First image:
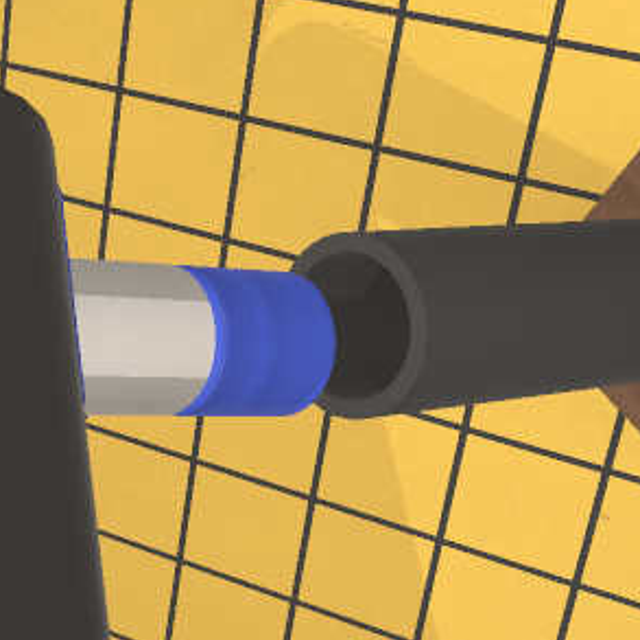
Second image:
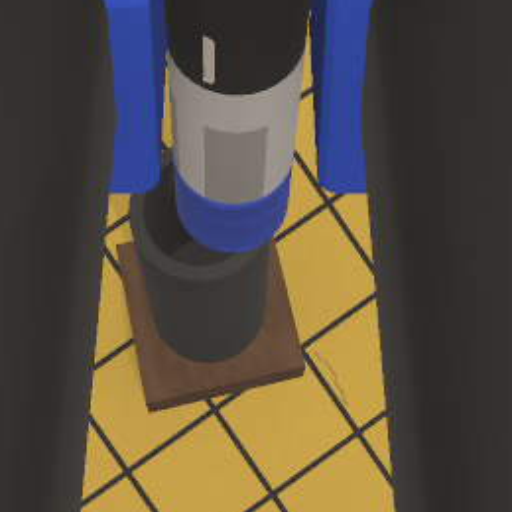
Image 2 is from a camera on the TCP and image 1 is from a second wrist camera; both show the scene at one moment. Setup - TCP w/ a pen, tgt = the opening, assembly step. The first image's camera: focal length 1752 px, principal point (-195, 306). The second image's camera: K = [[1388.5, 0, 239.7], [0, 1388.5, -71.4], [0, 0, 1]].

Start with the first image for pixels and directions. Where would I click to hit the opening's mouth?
(348, 325)
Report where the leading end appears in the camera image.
(291, 344)
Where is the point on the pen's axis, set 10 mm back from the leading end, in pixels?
(179, 340)
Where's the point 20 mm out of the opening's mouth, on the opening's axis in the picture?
(146, 344)
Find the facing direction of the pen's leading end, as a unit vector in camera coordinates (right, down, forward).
[0.86, 0.04, 0.50]
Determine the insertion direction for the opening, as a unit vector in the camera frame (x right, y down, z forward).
[0.84, -0.05, 0.54]
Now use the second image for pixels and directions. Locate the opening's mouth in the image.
(200, 208)
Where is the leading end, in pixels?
(232, 203)
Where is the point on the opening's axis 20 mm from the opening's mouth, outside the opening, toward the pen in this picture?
(194, 137)
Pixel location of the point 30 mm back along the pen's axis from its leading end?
(236, 33)
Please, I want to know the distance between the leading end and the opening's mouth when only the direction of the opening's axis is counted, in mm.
10.6 mm
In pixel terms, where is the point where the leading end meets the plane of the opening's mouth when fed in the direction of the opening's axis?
(232, 236)
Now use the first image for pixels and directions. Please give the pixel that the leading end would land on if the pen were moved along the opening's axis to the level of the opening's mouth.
(394, 334)
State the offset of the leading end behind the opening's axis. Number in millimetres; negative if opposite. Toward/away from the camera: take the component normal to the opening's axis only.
-4.0
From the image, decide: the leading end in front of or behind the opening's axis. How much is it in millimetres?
In front, 4.0 mm
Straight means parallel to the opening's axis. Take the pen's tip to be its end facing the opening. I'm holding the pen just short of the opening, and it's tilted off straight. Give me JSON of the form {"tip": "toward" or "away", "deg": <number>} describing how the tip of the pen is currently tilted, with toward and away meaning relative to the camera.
{"tip": "toward", "deg": 2}
